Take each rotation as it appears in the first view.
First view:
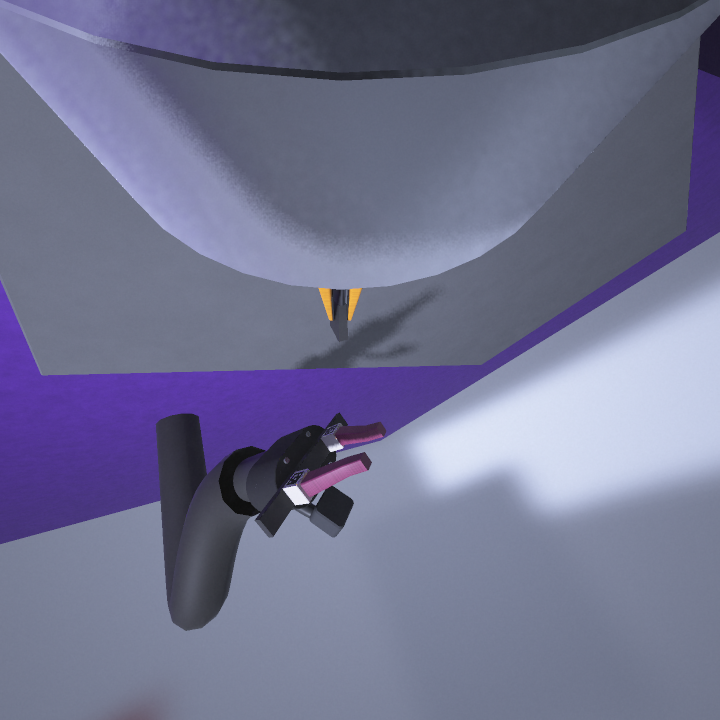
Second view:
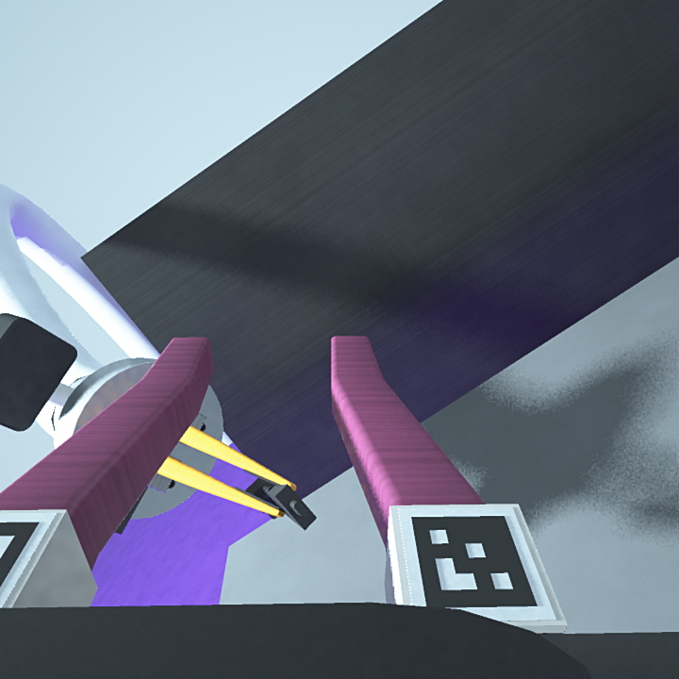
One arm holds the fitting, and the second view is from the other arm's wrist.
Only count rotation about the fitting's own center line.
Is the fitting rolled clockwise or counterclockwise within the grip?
Counterclockwise
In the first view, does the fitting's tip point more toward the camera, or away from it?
Away
